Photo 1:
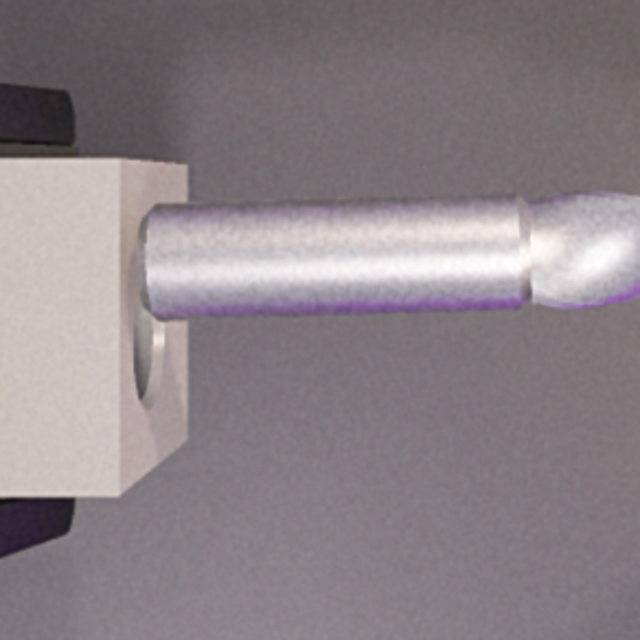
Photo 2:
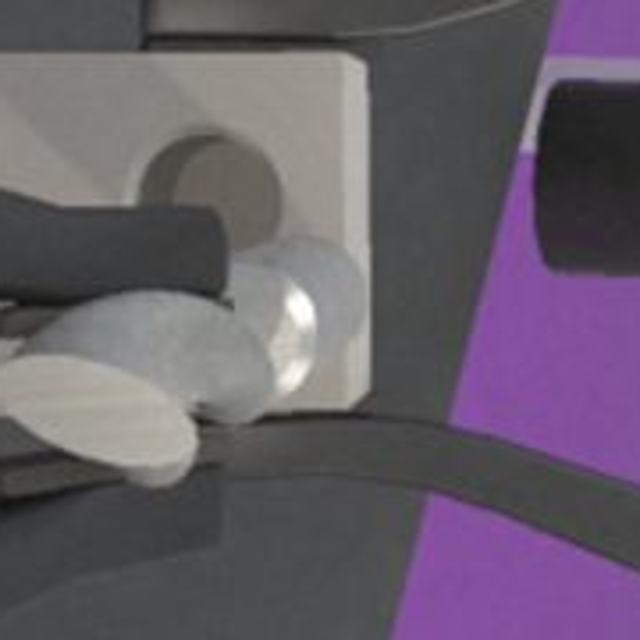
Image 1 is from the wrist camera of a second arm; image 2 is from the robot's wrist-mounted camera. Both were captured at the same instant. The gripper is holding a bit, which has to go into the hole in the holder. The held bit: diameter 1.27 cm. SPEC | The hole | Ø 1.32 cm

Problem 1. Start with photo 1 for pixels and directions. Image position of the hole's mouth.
(149, 342)

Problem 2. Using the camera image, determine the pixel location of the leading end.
(146, 262)

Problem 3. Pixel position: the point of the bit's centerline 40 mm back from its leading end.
(521, 251)

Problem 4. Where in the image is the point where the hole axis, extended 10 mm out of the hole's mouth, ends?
(237, 342)

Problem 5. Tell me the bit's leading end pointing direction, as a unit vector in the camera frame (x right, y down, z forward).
[-1.00, 0.03, -0.02]

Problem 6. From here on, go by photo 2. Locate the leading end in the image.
(304, 298)

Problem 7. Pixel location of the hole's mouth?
(203, 201)

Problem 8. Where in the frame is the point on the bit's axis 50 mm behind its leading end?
(214, 347)

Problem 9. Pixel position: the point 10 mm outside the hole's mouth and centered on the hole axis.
(185, 202)

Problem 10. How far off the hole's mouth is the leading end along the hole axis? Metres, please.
0.0019 m

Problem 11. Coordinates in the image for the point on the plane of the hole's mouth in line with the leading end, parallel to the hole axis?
(306, 297)

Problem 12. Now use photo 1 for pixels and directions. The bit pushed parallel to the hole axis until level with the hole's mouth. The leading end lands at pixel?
(128, 262)

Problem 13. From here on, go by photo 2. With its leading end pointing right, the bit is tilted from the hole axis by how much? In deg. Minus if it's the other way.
1

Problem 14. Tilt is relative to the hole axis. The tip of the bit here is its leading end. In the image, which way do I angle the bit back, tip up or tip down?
Tip down

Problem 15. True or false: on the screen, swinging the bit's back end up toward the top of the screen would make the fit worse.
False

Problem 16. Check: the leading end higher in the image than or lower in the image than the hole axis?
Lower

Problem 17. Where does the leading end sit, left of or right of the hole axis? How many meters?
Right, 0.0099 m

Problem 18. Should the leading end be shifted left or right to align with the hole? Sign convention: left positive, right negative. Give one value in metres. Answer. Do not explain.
0.0099

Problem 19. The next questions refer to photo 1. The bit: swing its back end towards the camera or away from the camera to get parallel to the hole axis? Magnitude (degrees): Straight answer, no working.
Towards, 1°

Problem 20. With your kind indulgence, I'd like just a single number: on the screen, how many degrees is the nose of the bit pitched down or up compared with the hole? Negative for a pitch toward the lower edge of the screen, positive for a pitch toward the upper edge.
-2°
